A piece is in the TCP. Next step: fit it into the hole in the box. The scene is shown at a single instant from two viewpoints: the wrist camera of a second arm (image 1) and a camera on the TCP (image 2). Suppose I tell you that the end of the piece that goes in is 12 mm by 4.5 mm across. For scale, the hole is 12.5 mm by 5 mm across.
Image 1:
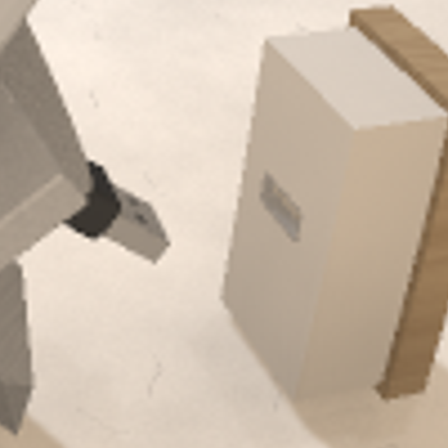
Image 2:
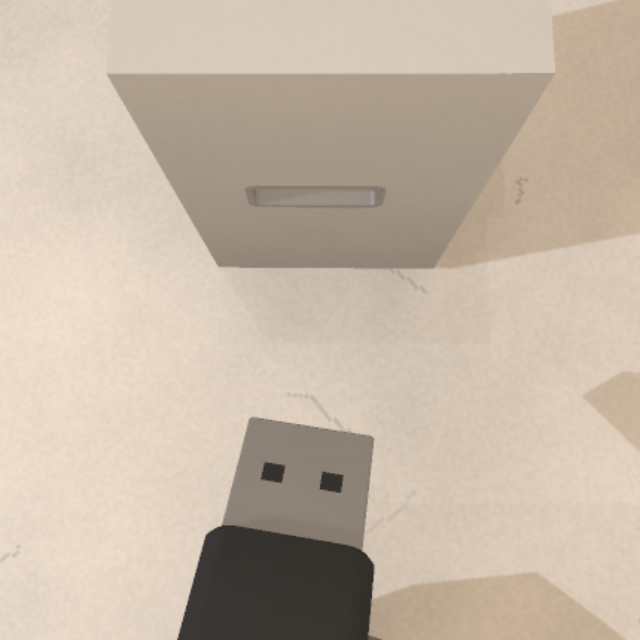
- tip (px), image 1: (153, 234)
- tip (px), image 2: (310, 438)
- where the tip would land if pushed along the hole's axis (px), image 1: (278, 214)
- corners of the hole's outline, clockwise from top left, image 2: (251, 188), (378, 188), (375, 204), (256, 204)
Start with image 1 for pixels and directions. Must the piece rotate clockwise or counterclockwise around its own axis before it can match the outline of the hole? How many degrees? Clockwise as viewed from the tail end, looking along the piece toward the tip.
counterclockwise, 1°
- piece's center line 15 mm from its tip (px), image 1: (85, 196)
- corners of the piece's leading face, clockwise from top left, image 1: (152, 204), (171, 244), (154, 264), (135, 224)
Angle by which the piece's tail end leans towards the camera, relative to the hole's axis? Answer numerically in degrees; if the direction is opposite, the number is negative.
16
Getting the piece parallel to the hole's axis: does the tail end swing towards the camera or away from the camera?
away
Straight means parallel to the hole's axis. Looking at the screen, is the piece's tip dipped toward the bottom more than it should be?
Yes
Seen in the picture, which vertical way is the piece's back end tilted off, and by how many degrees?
Up, 31°
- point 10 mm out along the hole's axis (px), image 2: (314, 293)
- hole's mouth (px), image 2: (315, 196)
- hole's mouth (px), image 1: (280, 206)
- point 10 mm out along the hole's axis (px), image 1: (229, 214)
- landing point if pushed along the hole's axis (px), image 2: (313, 202)
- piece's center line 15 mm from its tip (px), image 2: (283, 590)
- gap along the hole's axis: 24.0 mm
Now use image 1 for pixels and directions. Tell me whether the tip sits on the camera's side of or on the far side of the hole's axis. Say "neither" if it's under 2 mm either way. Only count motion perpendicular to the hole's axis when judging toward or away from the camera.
neither
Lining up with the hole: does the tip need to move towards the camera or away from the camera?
towards
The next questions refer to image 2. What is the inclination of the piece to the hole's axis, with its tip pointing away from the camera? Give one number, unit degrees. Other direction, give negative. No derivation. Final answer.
34
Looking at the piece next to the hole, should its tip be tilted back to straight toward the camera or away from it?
Its tip should be tilted back toward the camera.
